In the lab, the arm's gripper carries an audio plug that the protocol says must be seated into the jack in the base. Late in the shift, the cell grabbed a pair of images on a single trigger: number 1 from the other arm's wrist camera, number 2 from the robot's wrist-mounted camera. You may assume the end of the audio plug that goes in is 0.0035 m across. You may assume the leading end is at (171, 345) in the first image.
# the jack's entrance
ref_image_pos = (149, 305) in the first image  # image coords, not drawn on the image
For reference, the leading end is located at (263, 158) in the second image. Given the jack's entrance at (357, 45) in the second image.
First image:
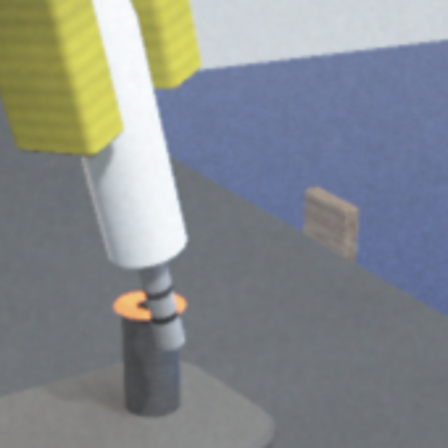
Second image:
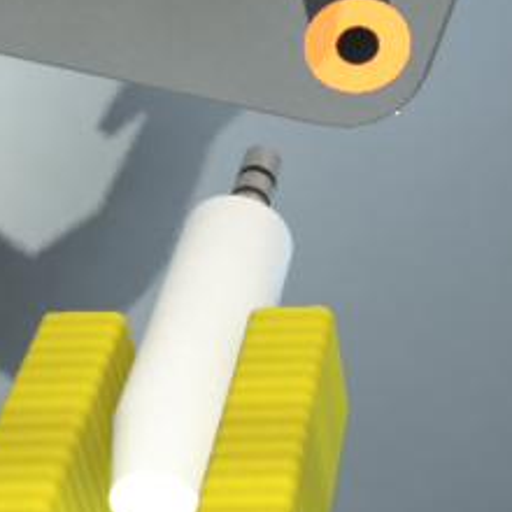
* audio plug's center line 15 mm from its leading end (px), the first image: (145, 238)
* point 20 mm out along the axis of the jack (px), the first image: (145, 156)
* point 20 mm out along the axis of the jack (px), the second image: (390, 169)
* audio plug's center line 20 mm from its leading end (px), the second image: (225, 281)
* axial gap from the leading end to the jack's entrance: 0.4 mm
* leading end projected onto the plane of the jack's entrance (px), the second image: (263, 156)
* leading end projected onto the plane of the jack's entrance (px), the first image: (171, 348)
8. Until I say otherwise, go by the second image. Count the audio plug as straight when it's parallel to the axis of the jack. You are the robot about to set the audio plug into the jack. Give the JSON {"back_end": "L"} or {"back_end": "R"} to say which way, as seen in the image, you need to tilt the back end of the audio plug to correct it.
{"back_end": "R"}
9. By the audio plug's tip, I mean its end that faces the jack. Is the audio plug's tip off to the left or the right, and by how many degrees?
The right, 13°
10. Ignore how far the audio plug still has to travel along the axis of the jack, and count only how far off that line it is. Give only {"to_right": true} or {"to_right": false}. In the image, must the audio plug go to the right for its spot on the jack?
{"to_right": true}
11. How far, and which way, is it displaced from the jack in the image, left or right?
10.4 mm left
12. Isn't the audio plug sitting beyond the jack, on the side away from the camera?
Yes
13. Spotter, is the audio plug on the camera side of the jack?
No
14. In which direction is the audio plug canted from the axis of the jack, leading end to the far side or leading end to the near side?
far side
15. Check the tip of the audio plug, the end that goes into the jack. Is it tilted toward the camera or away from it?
Away from it
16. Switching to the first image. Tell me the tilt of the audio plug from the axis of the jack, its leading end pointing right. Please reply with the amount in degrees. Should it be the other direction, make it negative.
11
